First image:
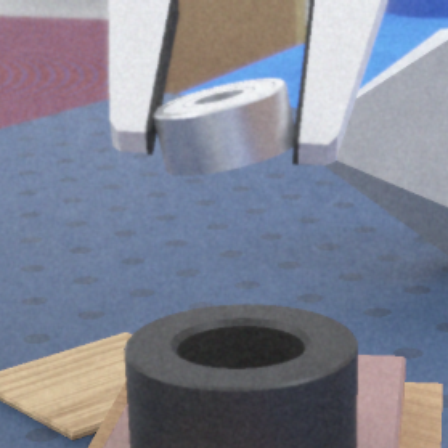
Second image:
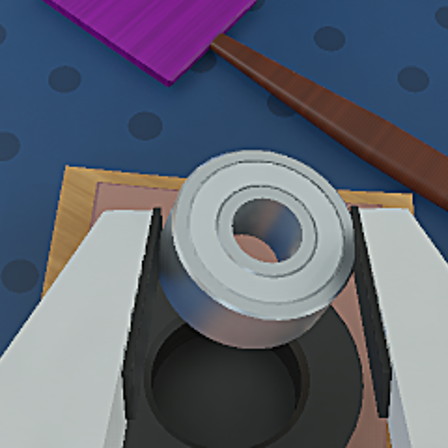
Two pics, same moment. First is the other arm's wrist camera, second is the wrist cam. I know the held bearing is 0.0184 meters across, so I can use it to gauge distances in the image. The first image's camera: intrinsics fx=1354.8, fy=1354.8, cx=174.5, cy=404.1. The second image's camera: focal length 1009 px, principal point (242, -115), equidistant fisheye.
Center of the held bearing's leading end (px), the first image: (231, 155)
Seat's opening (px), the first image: (240, 342)
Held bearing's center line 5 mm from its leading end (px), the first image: (223, 119)
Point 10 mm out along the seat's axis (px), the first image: (239, 277)
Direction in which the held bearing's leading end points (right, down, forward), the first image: [0.23, 0.90, 0.36]
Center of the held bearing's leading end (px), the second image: (245, 265)
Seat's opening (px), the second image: (226, 377)
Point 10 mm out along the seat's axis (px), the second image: (231, 349)
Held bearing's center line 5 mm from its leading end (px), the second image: (258, 243)
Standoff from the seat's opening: 28.2 mm
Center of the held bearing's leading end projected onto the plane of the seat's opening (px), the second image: (230, 361)
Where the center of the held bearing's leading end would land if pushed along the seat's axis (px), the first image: (236, 347)
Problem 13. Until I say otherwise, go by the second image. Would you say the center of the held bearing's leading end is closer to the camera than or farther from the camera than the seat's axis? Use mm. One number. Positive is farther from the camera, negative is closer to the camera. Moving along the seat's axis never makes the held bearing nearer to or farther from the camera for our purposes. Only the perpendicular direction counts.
2.2
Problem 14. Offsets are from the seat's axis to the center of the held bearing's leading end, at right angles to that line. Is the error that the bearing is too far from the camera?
Yes
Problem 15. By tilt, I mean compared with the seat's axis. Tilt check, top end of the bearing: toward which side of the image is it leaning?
Right
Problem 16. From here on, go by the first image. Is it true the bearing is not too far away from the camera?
Yes
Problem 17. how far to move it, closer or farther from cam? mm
farther, 2.1 mm
